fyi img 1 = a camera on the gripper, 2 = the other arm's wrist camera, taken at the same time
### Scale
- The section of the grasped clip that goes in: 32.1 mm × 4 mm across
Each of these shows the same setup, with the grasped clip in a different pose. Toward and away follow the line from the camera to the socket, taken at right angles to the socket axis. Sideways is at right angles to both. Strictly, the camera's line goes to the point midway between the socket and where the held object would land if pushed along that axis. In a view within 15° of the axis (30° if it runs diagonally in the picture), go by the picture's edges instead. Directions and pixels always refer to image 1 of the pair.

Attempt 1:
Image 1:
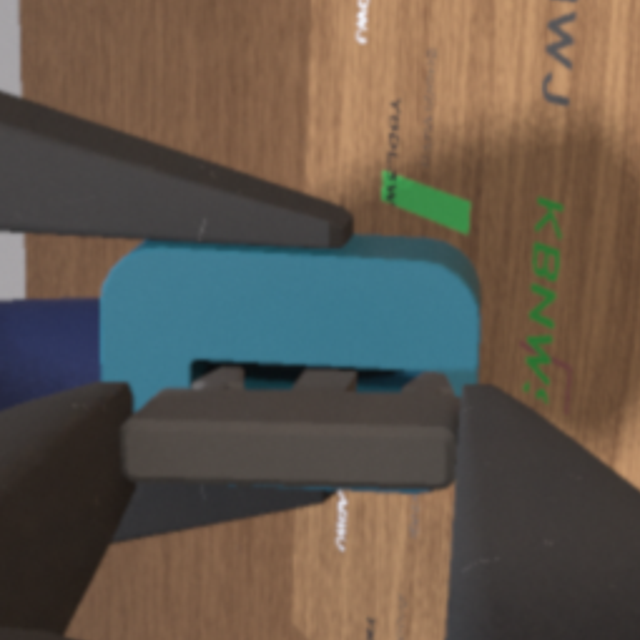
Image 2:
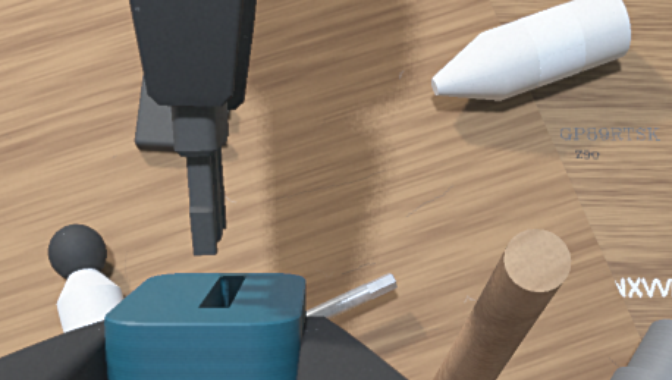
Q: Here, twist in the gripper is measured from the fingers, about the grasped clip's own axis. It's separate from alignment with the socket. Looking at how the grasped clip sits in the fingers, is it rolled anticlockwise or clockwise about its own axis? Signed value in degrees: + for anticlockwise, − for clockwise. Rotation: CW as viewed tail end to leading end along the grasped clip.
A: 0
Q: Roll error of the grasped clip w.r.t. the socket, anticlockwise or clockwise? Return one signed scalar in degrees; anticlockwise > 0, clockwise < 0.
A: 3
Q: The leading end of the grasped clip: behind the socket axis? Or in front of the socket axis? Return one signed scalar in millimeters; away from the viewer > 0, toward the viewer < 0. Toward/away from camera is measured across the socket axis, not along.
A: -3.3
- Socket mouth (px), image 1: [315, 384]

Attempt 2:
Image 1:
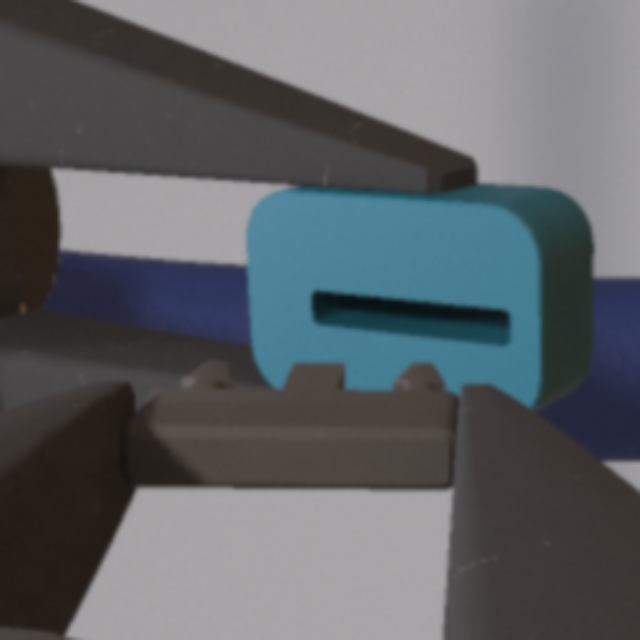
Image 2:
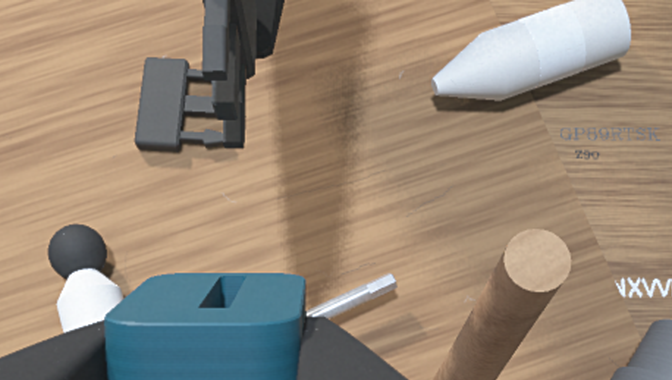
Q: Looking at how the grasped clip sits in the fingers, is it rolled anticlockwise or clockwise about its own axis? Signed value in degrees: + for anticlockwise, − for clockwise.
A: 0
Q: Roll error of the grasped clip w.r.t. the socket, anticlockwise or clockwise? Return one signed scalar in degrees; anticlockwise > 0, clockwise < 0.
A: -1
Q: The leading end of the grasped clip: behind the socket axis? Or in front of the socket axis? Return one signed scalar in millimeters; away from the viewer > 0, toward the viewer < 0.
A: -5.2
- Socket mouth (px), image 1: [407, 317]

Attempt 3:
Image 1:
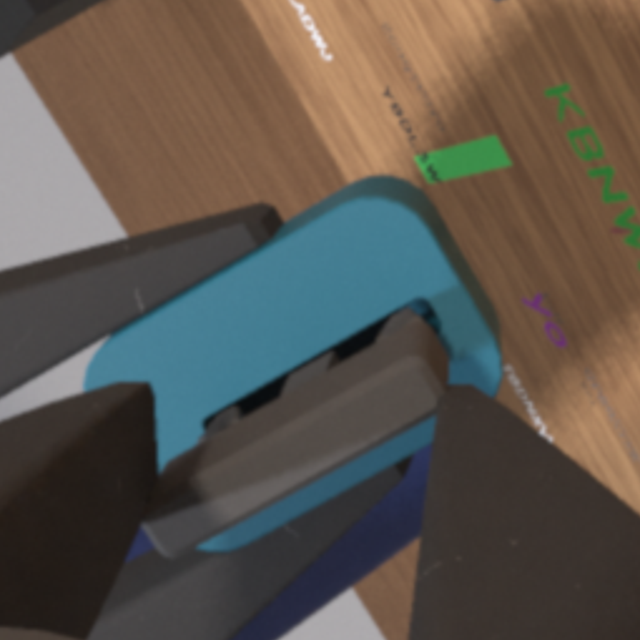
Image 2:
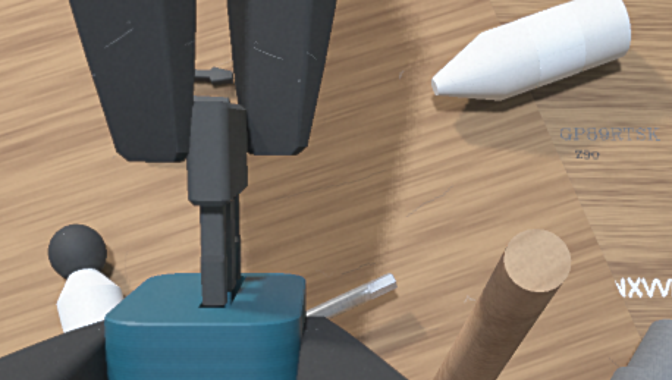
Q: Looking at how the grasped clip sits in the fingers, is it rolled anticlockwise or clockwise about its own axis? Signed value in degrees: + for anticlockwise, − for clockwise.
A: 30
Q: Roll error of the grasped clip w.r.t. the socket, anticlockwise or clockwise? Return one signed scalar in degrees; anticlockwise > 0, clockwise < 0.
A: 0
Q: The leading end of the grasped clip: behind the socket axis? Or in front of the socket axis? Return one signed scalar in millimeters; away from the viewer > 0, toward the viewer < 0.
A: -0.1
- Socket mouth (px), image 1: [320, 375]
